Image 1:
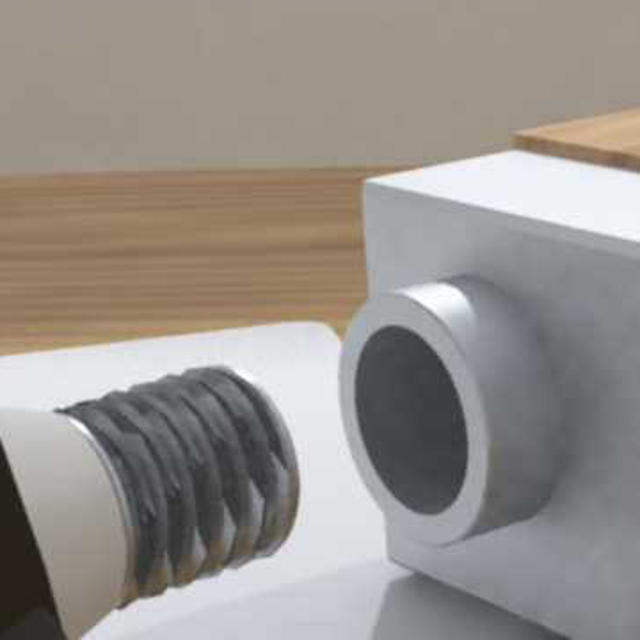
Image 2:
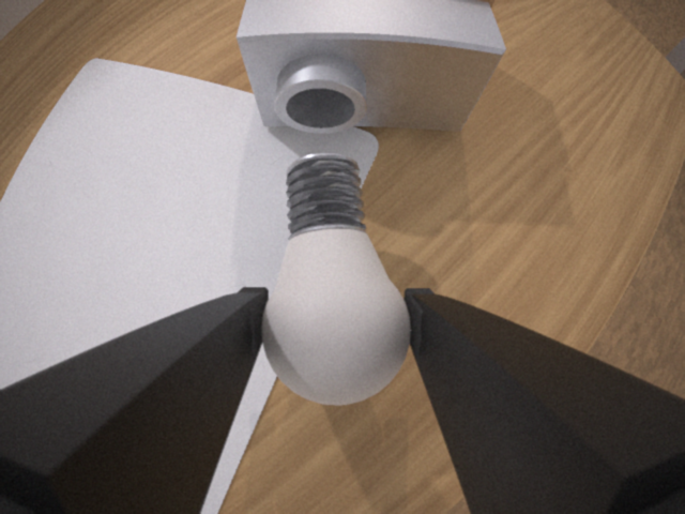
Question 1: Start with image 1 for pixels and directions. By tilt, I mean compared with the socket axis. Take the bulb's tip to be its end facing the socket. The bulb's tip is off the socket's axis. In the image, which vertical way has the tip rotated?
Up
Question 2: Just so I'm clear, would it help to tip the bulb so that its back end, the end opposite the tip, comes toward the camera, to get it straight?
No
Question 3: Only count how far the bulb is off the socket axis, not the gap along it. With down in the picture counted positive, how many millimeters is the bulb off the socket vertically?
-1.1 mm
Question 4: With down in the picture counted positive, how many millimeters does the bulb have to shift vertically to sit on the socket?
1.1 mm
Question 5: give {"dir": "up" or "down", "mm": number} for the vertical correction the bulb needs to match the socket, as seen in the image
{"dir": "down", "mm": 1.1}
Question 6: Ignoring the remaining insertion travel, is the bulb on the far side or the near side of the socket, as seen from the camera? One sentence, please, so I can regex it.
It is on the near side.
